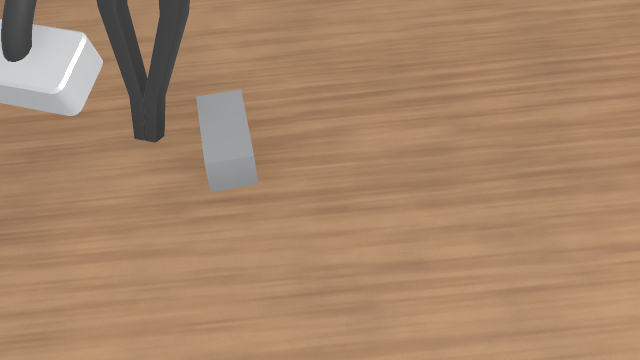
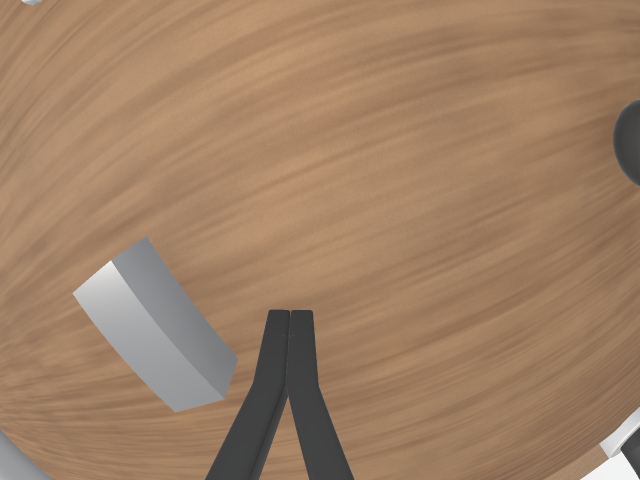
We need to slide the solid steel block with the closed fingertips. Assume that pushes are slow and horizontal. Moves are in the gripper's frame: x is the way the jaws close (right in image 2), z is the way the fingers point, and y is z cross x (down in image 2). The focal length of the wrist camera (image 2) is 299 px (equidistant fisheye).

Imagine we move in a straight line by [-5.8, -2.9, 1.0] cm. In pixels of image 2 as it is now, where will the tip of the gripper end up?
[131, 239]

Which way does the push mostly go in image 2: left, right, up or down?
left

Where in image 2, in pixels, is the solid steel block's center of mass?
[157, 331]

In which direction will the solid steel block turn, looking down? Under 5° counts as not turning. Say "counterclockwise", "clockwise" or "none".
counterclockwise

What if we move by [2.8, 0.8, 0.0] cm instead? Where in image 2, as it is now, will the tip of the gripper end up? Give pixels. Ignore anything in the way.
[365, 330]

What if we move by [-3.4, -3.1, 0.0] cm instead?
[176, 254]
